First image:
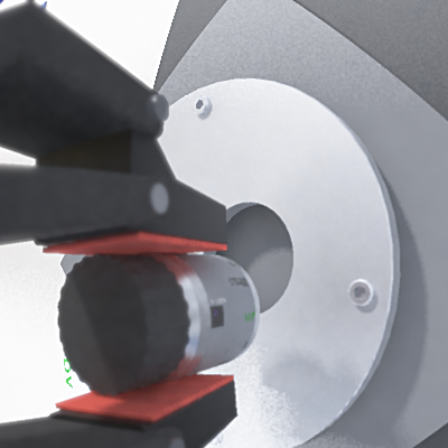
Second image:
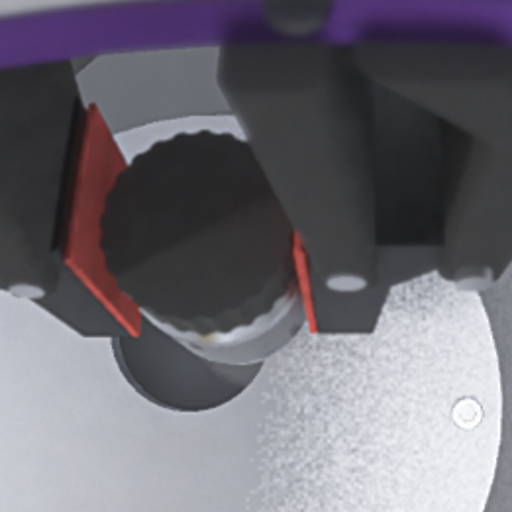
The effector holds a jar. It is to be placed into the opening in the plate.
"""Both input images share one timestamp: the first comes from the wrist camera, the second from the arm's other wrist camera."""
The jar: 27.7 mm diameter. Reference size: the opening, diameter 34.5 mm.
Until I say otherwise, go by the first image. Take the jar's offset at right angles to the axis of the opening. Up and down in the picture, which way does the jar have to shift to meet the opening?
Up
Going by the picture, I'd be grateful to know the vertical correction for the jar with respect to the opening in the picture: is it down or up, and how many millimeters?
Up, 13.7 mm
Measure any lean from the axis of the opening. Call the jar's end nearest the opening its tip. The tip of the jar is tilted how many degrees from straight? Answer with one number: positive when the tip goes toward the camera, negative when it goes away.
-7°
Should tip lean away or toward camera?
toward
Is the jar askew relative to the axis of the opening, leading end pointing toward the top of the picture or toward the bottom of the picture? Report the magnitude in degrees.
0 degrees
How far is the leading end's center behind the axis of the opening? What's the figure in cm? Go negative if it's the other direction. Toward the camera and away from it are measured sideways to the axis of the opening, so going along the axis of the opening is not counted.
-0.60
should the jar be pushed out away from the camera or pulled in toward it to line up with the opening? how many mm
pushed out away from the camera, 6.0 mm
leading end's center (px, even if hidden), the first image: (216, 309)
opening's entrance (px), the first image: (244, 258)
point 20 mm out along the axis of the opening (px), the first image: (199, 257)
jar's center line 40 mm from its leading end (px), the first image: (98, 325)
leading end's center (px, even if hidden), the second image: (239, 290)
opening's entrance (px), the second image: (188, 329)
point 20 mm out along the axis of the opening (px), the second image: (165, 323)
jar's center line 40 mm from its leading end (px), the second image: (195, 222)
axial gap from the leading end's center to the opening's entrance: 2.04 cm
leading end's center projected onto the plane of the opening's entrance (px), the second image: (254, 300)
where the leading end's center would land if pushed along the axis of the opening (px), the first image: (262, 304)
